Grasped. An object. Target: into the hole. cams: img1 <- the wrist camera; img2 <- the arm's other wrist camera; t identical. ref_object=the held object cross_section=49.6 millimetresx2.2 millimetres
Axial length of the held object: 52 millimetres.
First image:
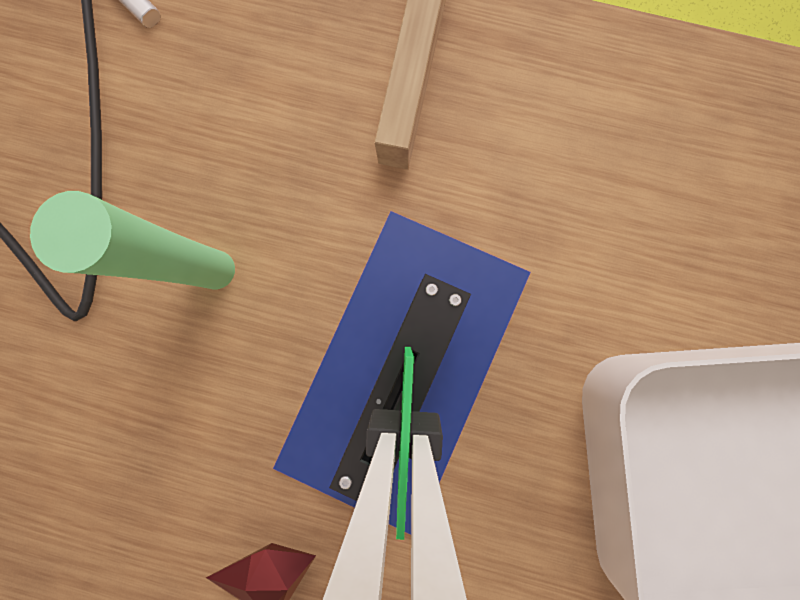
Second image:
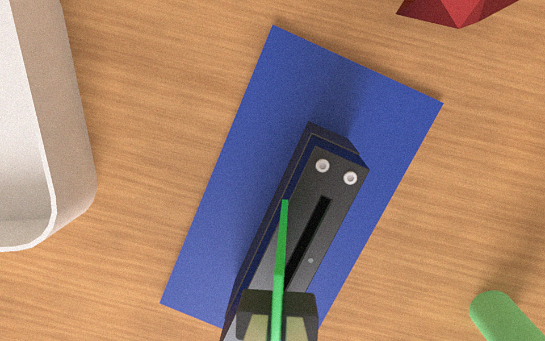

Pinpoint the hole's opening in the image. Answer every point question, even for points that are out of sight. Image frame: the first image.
(389, 406)

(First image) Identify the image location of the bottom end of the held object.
(404, 405)

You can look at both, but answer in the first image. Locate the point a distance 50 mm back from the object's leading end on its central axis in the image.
(404, 444)

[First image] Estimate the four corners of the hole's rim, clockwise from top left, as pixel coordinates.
(410, 350), (418, 354), (369, 463), (361, 460)

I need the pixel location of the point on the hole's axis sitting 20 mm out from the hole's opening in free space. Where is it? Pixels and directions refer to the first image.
(387, 419)

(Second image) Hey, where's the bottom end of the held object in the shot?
(282, 259)

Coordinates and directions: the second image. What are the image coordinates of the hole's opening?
(298, 254)

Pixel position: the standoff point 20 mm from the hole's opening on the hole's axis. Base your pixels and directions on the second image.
(299, 282)

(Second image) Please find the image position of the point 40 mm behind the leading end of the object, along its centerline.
(276, 328)

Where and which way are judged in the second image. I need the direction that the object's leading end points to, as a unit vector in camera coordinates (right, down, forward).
[0.06, -0.28, 0.96]

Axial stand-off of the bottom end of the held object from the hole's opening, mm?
2 mm

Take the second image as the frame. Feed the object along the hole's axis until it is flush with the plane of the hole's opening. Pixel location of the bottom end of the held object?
(282, 256)

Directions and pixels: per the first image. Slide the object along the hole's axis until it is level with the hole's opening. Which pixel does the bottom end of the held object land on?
(404, 404)

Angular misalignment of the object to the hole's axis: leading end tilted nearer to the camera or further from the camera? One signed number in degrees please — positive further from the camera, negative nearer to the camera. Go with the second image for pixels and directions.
-1.2

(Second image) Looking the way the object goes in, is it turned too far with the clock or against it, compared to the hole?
Against it

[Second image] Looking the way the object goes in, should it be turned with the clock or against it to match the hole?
With it

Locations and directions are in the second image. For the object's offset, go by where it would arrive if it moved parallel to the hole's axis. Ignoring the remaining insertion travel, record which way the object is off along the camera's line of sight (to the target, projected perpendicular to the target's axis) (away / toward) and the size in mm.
Away, 1 mm
